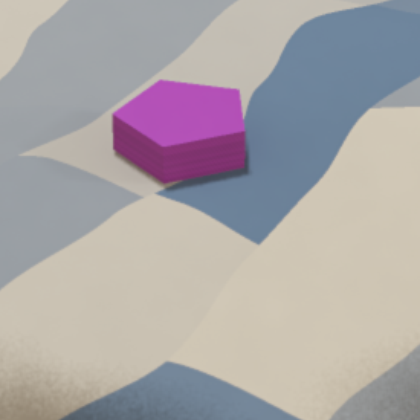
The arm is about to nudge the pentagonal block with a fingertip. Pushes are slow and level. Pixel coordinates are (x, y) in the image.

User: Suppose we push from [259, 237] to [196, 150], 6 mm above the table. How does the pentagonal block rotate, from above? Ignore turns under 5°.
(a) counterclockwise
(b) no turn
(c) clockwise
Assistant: b
